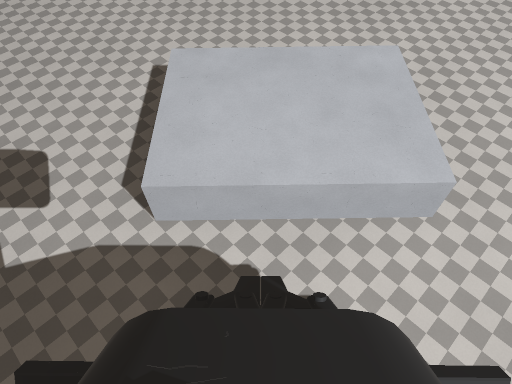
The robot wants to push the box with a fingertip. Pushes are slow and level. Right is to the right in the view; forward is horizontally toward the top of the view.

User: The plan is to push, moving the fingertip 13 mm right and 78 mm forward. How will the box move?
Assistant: It slides along with almost no turn.
